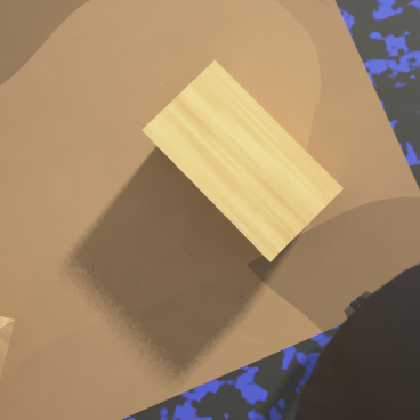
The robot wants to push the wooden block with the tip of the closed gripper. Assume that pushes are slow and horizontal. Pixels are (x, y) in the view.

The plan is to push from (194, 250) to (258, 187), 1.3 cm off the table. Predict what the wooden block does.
It slides, and turns counterclockwise by about 25° (seen from above).
